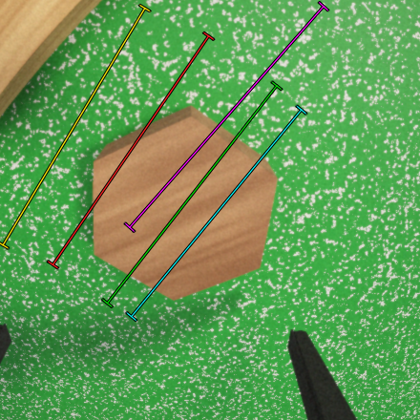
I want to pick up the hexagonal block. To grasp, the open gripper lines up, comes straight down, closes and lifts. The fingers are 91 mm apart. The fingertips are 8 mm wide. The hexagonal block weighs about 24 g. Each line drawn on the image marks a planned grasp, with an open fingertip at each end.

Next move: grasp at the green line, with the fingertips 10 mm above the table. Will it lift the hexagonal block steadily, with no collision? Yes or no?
Yes
